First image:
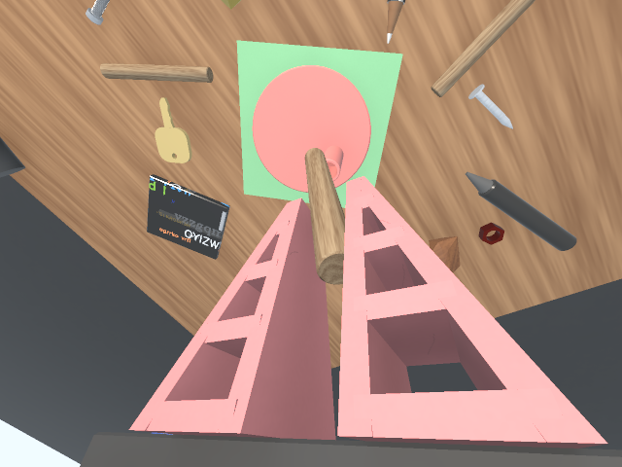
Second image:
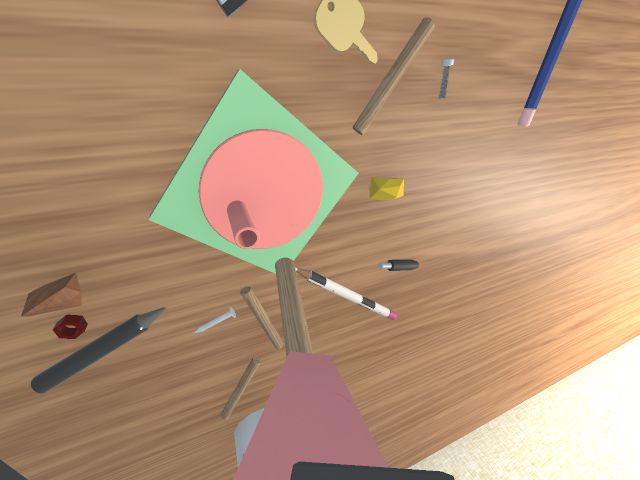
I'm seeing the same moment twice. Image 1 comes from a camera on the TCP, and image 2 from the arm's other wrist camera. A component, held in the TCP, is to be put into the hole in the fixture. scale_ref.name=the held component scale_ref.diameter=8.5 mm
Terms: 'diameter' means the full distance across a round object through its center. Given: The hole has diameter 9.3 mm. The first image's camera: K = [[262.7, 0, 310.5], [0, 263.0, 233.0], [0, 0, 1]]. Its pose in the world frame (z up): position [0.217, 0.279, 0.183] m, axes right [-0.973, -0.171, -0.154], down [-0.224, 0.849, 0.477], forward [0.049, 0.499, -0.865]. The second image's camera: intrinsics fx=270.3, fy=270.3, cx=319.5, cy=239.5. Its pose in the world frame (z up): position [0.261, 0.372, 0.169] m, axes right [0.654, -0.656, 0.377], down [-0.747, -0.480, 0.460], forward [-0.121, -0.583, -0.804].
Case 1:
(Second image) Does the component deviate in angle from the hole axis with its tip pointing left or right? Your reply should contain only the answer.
right
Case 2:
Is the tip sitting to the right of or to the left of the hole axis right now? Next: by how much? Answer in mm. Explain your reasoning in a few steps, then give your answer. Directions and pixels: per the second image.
Tip at (284, 264), hole at (247, 238)
Gap along the axis ≈ 22.9 mm
Pushed straight in, it lands at (272, 240)
Its miss has a component of 22.1 px right
Scale that way ≈ 2.04 px/mm
Offset = 22.1 / 2.04 = 10.8 mm
Answer: right, 10.8 mm
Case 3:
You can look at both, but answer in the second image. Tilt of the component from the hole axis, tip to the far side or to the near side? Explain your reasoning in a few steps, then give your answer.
Tip at (284, 264)
30 mm back along its center line: (294, 320)
If it were straight, that would be at (307, 309)
The difference has a component of 5.2 px to the far side
At about 1.95 px/mm, that's 5.2 / 1.95 = 2.7 mm
Its back end leans asin(2.7 / 30) = 5° that way, so its tip points to the near side
Answer: near side
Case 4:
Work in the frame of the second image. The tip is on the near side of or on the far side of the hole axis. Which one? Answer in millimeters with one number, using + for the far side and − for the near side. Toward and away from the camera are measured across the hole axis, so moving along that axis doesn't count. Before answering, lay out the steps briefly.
The second image: tip at (284, 264), hole at (247, 238)
The first image: tip at (314, 157), hole at (328, 171)
Let g be the gap along the axis, d the offset away from the second image's camera, and s the offset to the right in the second image
s ≈ 10.8 mm
In the second image it looks 15.8 mm out along the axis: 0.48 g + 0.87 d - 0.07 s = 15.8
In the first image it looks -3.3 mm out along the axis: 0.28 g - 0.88 d - 0.38 s = -3.3
Solving: g = 22.9 mm, d = 6.4 mm
Answer: +6.4
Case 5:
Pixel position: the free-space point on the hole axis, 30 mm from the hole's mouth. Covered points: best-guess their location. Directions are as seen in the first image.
(321, 190)
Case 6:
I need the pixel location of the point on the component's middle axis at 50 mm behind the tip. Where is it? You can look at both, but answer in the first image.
(326, 212)
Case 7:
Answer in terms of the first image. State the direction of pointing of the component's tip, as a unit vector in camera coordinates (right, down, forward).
[-0.05, -0.53, 0.84]
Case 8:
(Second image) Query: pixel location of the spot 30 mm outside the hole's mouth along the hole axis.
(259, 272)
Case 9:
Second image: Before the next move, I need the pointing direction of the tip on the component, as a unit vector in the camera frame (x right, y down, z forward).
[-0.21, -0.60, 0.77]
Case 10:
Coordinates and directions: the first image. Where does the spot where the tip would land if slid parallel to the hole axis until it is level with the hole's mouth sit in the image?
(321, 147)
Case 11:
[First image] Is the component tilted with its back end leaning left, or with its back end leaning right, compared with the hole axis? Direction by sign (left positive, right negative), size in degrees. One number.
-12
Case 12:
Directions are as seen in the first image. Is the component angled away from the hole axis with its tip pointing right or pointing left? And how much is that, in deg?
left, 12°
